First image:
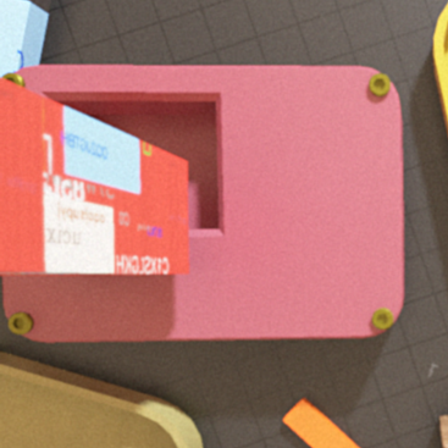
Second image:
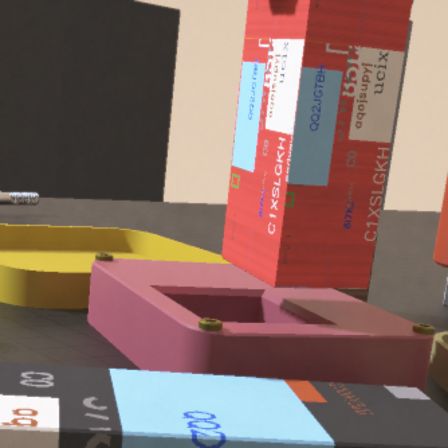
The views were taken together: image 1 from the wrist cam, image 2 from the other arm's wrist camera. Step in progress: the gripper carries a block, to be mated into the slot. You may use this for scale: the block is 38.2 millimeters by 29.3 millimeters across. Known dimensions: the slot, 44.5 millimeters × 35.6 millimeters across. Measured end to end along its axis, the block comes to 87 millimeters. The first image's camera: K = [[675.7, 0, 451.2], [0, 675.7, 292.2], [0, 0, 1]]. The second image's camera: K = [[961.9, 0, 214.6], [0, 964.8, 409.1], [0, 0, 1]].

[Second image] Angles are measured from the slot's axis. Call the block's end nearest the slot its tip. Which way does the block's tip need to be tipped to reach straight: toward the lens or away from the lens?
Toward the lens, by 3°.

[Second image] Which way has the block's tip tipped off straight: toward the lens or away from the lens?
Away from the lens, by 3°.

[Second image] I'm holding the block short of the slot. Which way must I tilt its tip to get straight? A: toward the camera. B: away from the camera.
A

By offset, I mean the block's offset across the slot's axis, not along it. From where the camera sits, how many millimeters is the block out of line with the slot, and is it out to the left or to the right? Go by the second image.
14.2 mm, to the right

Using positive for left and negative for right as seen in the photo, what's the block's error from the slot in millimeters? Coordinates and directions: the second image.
-14.2 mm

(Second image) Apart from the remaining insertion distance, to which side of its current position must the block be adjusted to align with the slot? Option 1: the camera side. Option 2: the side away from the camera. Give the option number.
1

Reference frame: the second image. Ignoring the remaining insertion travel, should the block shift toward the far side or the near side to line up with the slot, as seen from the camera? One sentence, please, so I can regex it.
It should shift toward the near side.
